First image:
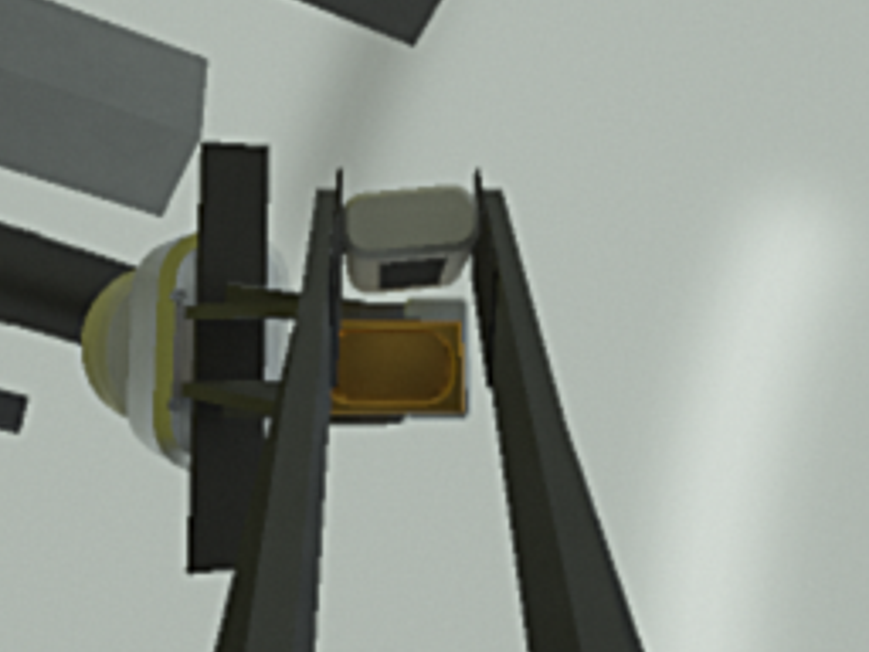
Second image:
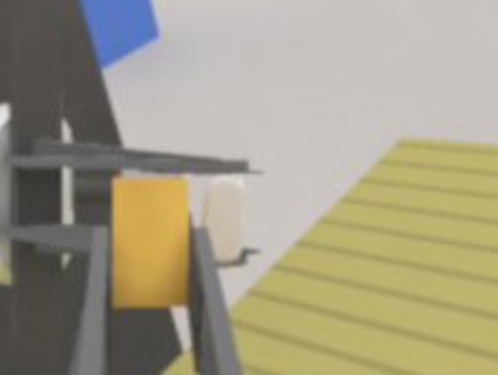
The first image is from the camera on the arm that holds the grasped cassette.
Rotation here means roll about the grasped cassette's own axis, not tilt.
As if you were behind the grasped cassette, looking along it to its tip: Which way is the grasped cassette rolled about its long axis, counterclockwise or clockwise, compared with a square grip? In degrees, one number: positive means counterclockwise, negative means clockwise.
6

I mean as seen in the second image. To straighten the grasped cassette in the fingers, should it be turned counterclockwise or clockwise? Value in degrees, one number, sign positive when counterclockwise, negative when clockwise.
6

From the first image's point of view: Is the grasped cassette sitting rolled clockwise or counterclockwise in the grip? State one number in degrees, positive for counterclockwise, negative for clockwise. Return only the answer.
6
